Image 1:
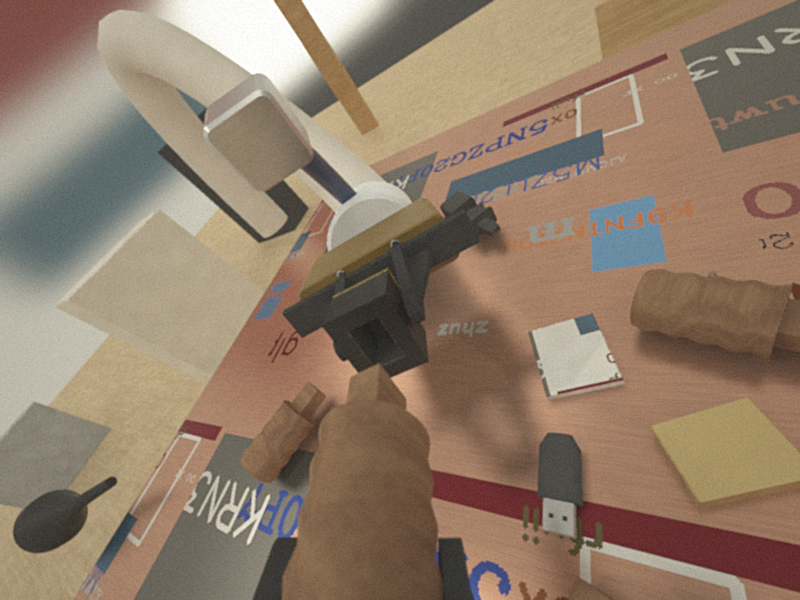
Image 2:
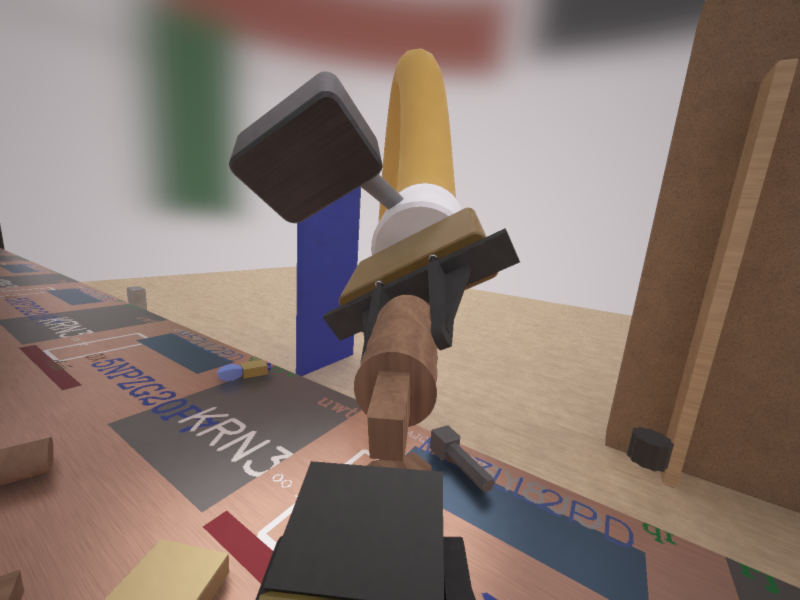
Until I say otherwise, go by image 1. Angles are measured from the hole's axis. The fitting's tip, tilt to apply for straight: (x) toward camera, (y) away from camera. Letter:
y

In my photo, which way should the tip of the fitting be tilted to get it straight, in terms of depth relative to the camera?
Away from the camera

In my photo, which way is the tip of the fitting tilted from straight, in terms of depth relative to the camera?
Toward the camera

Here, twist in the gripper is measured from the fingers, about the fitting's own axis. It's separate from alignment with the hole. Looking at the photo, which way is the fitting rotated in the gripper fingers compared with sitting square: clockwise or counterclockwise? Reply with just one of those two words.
counterclockwise

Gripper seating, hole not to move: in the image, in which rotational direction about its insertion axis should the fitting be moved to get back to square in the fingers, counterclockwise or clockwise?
Clockwise

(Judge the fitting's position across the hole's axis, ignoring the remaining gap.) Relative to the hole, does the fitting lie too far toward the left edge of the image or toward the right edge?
It lies too far toward the right edge.

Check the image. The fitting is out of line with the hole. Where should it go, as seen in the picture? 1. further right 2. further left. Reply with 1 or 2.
2
